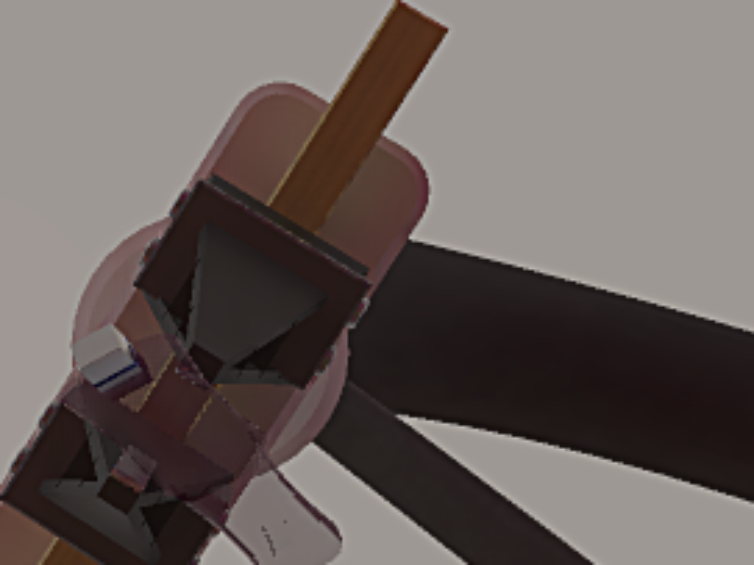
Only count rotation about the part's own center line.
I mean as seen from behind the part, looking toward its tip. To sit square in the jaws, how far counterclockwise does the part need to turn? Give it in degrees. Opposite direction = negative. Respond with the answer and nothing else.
-26

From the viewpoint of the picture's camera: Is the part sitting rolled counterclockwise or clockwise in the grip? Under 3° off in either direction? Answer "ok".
clockwise

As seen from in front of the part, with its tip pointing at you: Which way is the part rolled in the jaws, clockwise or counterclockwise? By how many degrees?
clockwise, 26°

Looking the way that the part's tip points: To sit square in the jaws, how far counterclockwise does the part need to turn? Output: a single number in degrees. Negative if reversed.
-26
